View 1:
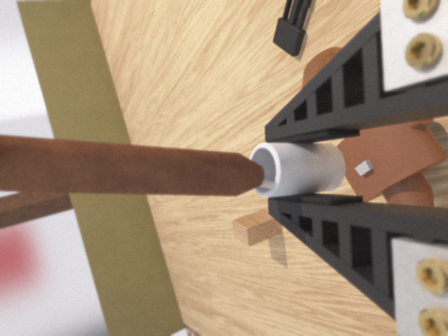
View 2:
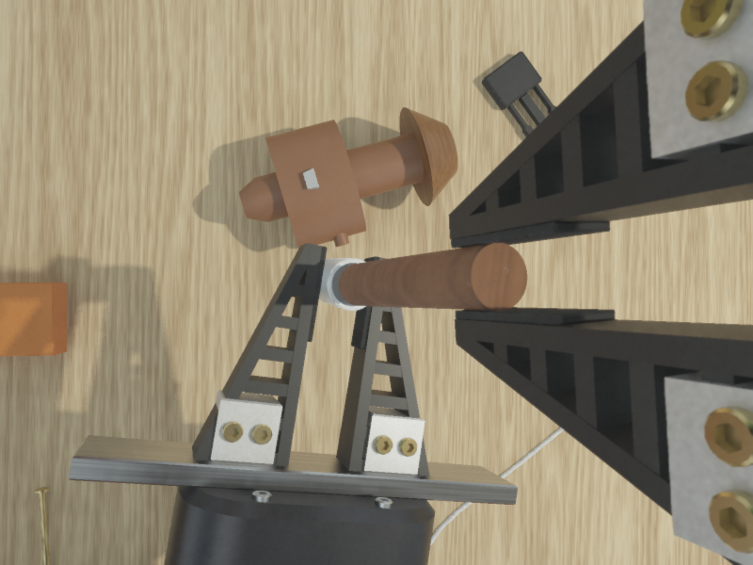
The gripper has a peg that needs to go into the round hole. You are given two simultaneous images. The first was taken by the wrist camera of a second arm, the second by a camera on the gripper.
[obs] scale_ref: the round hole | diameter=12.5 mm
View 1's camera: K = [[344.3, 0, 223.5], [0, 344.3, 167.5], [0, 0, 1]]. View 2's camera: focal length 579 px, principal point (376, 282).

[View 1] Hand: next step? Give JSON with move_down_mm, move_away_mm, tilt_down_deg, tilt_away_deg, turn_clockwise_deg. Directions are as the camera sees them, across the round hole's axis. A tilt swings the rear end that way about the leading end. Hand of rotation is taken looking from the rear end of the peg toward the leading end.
{"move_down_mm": -1.5, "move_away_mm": 0.3, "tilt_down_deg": 5, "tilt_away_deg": -5, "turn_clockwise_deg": 0}

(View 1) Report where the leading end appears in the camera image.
(259, 175)

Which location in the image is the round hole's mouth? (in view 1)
(262, 170)

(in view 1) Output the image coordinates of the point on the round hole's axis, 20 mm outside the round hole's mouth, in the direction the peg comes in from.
(195, 173)

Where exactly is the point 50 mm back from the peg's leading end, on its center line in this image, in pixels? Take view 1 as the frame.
(54, 165)

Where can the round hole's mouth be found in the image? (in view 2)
(353, 284)

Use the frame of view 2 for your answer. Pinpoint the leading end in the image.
(349, 285)

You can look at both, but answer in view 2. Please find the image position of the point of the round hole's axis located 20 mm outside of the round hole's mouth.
(374, 288)

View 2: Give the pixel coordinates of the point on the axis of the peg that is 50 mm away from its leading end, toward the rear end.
(437, 280)

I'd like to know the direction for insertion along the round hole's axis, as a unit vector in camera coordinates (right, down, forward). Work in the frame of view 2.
[-0.31, -0.04, 0.95]

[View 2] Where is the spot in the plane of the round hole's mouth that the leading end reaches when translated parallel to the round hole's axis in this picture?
(348, 284)

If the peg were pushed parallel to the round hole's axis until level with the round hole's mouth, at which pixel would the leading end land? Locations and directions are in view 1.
(263, 175)
